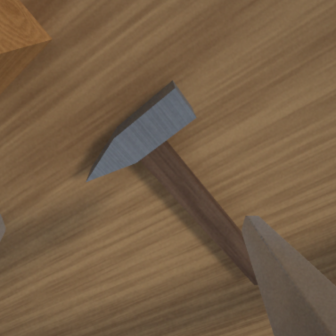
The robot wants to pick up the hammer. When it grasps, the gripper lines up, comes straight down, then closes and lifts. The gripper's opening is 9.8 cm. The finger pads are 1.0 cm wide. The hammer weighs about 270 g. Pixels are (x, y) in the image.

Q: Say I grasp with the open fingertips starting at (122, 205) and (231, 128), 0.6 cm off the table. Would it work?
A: Yes.
